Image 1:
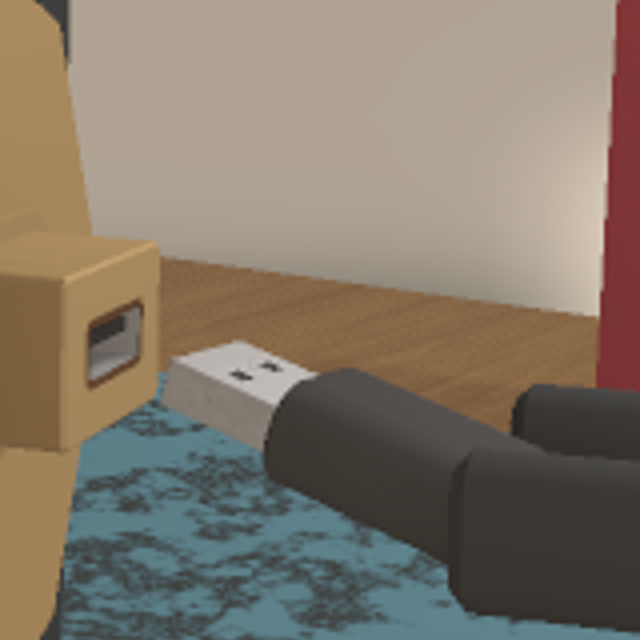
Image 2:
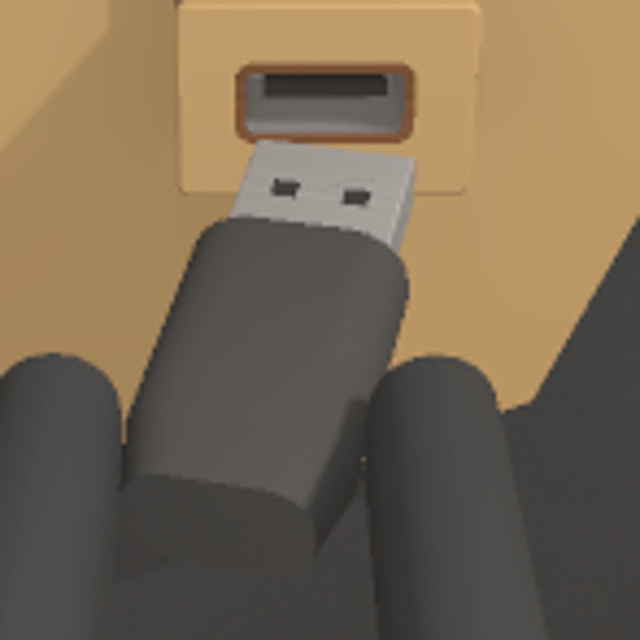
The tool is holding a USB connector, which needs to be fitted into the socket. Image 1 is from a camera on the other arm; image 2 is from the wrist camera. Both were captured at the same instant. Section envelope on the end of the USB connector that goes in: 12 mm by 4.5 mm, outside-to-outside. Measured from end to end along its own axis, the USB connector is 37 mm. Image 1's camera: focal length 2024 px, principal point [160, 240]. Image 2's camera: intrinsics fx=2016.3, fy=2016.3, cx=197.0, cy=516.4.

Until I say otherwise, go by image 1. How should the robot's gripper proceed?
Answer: Tilt the USB connector's rear end 16 degrees up in the image and 10 degrees farther from the camera, pivoting on its tip. Shift the USB connector 0.0018 m up in the image and 0.0010 m closer to the camera. Then guide it straight in.
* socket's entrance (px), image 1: [115, 342]
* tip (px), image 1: [199, 371]
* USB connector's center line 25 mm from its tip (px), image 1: [434, 477]
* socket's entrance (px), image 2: [325, 103]
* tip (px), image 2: [336, 170]
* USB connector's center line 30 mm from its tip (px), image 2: [243, 446]
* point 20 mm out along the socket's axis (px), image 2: [335, 212]
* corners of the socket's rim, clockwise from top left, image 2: [246, 74], [405, 74], [402, 132], [246, 132]
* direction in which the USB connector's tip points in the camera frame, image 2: [0.25, -0.71, 0.65]
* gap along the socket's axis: 0.0082 m
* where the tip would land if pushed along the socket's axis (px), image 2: [332, 127]
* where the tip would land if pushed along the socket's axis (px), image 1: [117, 362]

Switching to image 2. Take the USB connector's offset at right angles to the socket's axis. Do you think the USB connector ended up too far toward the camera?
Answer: No

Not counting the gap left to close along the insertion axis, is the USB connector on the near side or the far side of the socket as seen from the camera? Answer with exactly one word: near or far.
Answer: far

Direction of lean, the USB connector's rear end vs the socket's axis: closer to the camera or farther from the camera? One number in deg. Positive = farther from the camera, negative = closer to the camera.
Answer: 12

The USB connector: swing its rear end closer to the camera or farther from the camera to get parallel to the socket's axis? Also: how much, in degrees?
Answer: closer, 12 degrees
